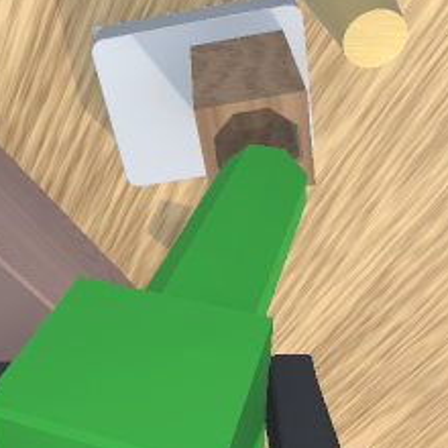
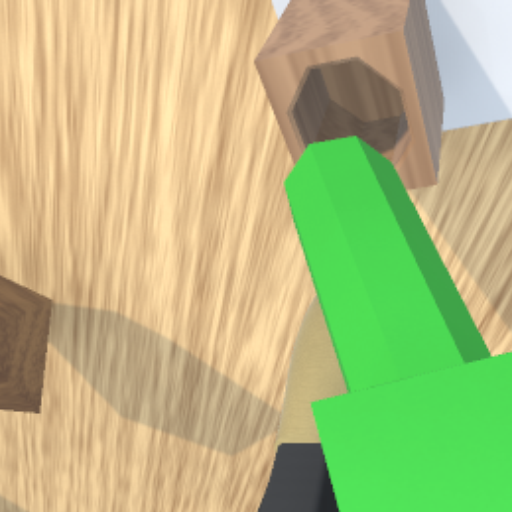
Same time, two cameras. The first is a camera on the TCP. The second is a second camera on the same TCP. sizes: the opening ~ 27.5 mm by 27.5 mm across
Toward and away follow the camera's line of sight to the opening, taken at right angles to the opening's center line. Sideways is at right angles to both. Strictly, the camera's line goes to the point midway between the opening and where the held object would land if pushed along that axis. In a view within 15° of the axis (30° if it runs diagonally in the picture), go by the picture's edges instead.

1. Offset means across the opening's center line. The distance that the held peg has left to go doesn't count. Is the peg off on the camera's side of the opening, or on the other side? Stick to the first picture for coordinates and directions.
the camera's side
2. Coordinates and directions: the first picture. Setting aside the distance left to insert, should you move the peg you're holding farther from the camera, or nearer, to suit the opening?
Farther
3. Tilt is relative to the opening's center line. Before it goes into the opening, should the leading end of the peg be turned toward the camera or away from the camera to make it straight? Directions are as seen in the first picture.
toward
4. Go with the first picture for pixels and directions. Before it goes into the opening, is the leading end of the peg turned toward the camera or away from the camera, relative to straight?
away
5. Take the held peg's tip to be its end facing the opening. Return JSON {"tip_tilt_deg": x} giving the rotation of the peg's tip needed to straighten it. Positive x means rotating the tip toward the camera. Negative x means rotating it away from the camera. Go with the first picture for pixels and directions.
{"tip_tilt_deg": 8}
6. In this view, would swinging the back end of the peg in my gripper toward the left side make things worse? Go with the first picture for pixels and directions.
Yes
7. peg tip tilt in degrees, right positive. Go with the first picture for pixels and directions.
18
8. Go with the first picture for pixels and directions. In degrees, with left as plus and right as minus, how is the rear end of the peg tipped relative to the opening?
+18°
